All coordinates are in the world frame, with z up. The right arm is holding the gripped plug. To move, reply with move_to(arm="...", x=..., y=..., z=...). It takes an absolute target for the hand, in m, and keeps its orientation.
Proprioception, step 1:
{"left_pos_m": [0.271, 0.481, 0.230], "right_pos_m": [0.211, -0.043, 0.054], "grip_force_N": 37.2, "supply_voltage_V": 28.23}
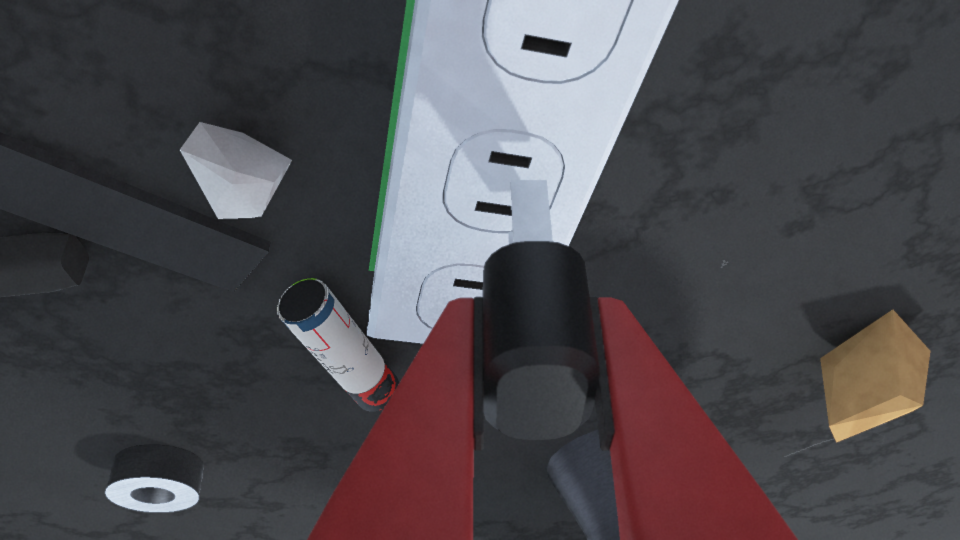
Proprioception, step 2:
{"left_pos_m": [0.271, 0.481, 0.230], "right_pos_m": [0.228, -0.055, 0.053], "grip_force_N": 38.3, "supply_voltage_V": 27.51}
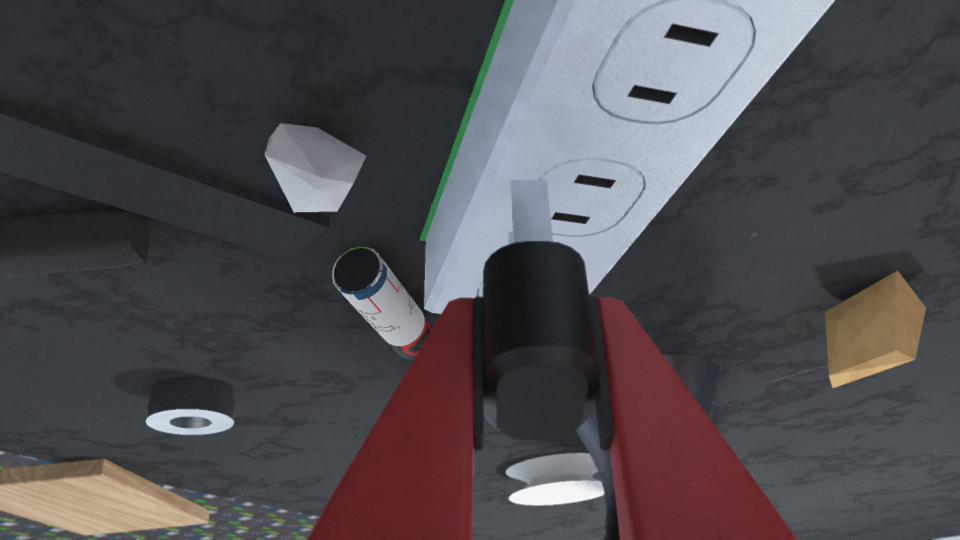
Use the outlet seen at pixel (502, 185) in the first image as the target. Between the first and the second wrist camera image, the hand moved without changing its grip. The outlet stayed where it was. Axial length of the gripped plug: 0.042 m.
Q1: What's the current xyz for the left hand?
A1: [0.271, 0.481, 0.230]

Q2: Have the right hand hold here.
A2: move_to(arm="right", x=0.228, y=-0.055, z=0.053)

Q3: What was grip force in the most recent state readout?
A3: 38.3 N
